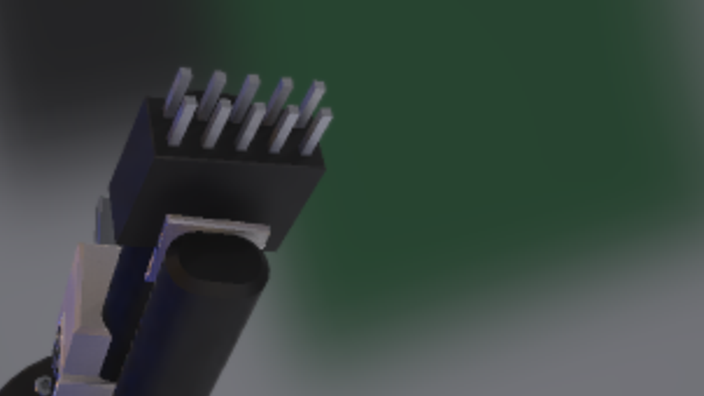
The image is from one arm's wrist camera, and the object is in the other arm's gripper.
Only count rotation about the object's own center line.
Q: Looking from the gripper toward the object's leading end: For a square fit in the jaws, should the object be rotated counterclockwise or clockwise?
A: Counterclockwise
